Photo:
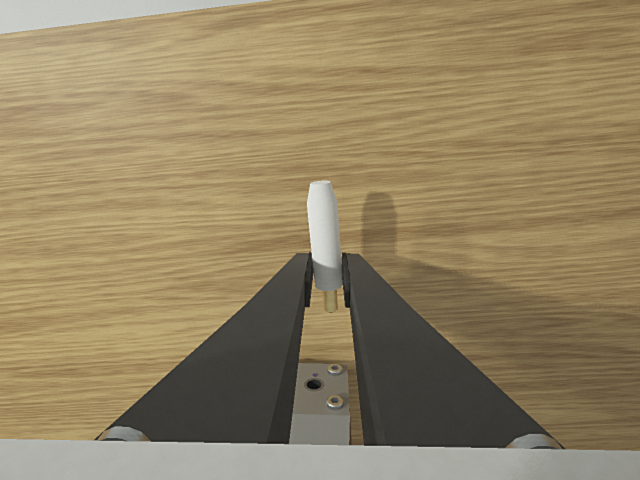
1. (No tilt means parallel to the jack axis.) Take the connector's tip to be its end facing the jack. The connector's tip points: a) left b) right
b

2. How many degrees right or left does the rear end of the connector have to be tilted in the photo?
5° right.

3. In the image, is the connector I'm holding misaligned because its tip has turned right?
Yes

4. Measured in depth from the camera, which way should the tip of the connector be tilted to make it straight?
Toward the camera

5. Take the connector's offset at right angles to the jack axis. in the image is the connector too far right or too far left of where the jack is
too far right

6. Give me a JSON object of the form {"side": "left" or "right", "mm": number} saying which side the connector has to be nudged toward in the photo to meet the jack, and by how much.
{"side": "left", "mm": 7}

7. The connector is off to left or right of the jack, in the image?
Right
